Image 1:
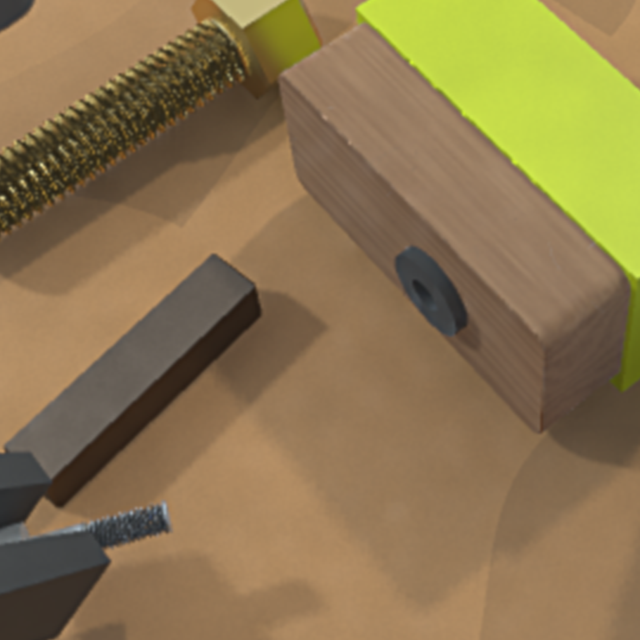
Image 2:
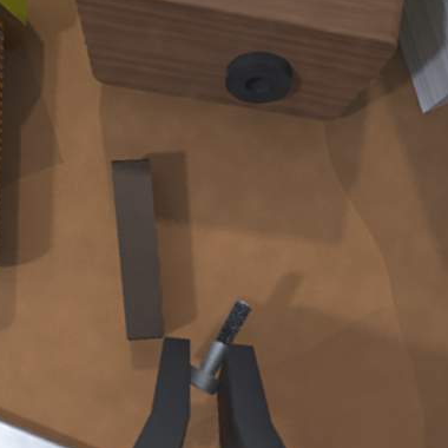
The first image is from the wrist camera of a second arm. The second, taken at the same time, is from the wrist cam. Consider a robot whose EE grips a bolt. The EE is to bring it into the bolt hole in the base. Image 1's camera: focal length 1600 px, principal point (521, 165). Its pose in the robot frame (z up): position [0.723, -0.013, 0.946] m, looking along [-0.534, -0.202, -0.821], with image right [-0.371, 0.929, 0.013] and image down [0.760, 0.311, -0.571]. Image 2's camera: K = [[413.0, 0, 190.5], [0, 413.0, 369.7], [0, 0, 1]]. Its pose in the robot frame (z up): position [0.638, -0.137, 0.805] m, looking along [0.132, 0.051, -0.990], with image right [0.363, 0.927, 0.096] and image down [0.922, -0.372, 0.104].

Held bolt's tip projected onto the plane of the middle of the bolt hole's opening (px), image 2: (269, 94)
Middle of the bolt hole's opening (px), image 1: (424, 295)
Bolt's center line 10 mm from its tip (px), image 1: (111, 532)
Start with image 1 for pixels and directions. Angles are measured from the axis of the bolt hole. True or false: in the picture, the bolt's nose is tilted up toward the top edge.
False
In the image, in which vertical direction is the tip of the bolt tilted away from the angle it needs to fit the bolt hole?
Down
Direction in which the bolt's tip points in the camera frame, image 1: [0.95, -0.24, 0.19]
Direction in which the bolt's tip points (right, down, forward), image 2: [0.49, -0.87, -0.04]
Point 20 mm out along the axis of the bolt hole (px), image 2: (249, 158)
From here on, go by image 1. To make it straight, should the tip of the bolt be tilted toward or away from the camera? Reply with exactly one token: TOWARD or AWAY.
AWAY
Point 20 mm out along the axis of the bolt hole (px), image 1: (340, 356)
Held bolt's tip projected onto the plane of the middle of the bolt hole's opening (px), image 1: (439, 319)
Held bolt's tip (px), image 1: (168, 516)
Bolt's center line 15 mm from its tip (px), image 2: (220, 346)
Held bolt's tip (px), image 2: (244, 303)
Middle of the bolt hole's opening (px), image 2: (257, 85)
